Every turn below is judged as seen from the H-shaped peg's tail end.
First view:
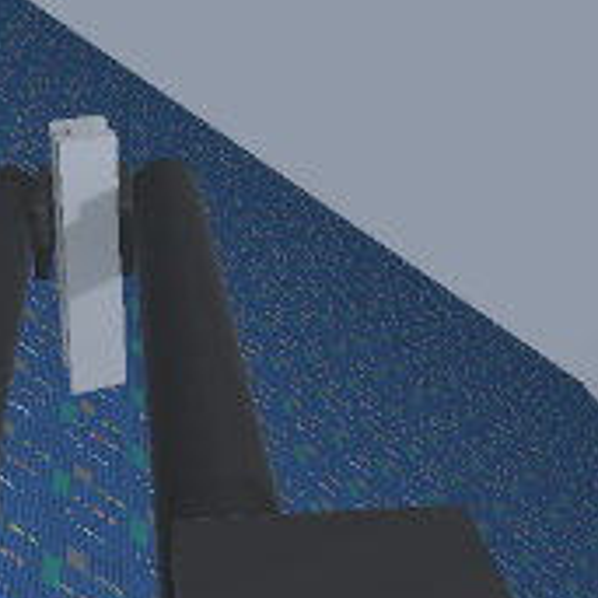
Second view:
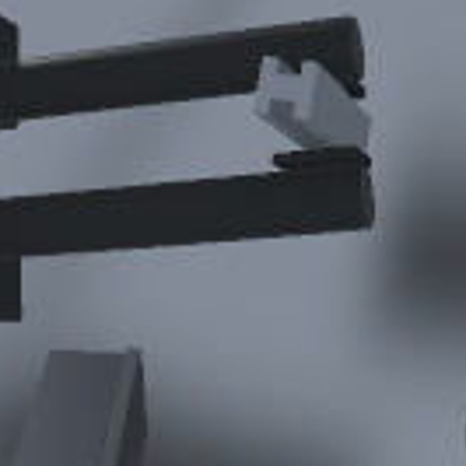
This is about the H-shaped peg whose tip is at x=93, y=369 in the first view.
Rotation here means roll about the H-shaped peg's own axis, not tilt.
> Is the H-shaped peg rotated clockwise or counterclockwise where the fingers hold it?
counterclockwise

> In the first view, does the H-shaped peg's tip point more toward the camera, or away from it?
away

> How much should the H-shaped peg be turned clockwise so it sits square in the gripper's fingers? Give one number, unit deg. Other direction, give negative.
14
